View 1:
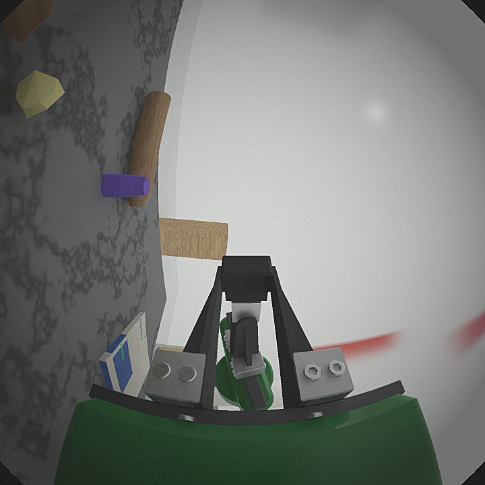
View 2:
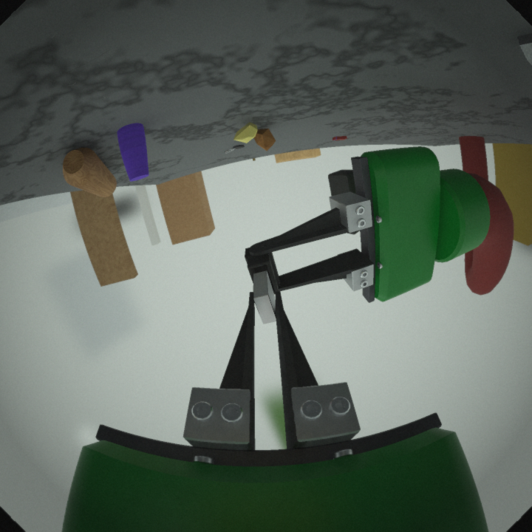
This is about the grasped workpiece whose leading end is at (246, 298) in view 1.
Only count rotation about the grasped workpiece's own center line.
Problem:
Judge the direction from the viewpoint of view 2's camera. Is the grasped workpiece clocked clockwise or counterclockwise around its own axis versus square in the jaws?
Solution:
counterclockwise

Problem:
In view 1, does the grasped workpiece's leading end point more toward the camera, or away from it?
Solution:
toward
